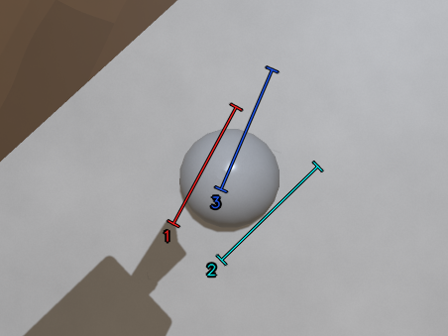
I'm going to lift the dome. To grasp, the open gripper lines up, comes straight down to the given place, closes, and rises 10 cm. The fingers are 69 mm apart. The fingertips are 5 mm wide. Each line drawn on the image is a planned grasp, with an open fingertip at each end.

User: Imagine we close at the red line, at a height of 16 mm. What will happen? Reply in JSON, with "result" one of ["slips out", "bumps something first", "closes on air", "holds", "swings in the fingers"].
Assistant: {"result": "slips out"}
